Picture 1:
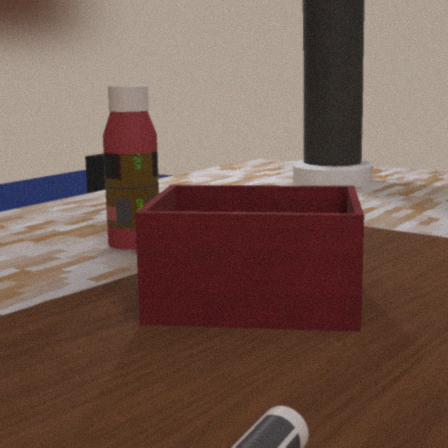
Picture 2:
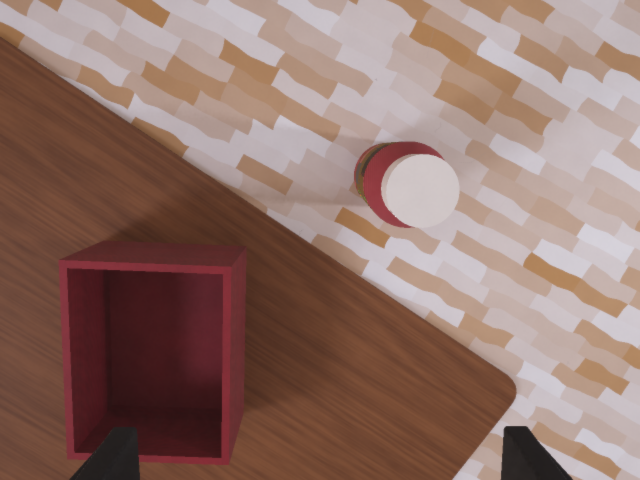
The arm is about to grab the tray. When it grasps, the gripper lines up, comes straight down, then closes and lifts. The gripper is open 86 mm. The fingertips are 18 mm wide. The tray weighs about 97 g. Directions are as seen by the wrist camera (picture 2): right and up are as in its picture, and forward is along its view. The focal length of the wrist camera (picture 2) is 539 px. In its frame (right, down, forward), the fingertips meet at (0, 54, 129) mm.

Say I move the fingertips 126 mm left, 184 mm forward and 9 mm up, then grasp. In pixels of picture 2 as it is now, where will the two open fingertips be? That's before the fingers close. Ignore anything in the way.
(29, 317) and (177, 317)

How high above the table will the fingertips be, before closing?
19 mm

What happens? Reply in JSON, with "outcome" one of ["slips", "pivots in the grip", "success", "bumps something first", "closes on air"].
{"outcome": "success"}

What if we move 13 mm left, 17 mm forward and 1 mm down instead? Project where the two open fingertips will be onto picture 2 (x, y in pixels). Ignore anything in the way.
(111, 444) and (430, 443)

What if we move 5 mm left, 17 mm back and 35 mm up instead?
(88, 335) and (504, 333)

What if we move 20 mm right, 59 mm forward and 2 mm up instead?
(255, 390) and (502, 389)

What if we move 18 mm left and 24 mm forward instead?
(106, 431) and (409, 430)

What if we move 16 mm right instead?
(206, 467) and (566, 466)
